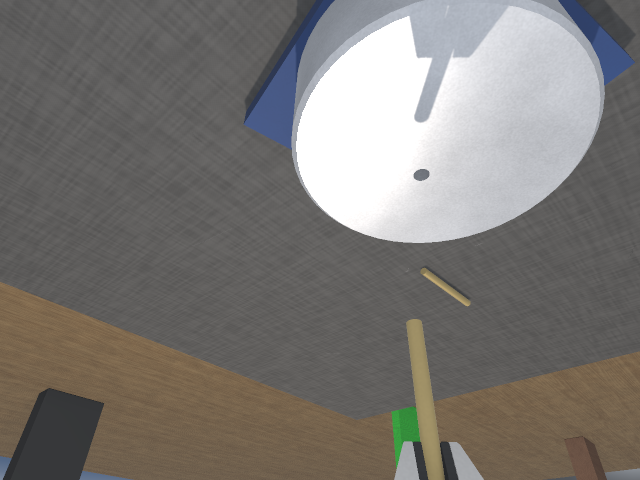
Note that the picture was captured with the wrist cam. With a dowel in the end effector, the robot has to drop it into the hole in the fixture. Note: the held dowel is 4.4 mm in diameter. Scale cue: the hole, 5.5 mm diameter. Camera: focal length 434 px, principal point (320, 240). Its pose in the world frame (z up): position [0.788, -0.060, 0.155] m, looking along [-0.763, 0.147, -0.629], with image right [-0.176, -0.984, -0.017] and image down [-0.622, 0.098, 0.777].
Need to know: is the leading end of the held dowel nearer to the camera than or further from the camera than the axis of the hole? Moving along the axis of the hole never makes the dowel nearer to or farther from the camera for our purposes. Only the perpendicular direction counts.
Further

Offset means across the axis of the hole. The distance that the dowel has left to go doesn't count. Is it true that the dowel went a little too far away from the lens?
Yes

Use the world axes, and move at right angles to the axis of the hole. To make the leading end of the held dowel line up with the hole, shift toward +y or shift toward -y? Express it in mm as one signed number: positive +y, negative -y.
-8.8

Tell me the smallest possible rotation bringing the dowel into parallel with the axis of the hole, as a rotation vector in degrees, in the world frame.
[0, 0, 0]

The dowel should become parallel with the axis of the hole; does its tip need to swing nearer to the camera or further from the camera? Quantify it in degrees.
0°

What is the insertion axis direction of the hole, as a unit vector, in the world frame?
[0.00, 0.00, -1.00]

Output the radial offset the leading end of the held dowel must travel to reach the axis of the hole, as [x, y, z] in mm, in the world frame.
[6.7, -8.8, 0.0]
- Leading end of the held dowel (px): (414, 322)
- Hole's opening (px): (421, 174)
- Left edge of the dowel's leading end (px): (406, 323)
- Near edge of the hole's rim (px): (420, 169)
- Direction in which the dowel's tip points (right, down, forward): [0.02, -0.78, 0.62]
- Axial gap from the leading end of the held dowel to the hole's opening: 52.5 mm
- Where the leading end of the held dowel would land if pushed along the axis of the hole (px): (396, 191)
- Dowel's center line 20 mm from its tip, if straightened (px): (423, 393)
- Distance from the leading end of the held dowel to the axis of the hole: 11.1 mm
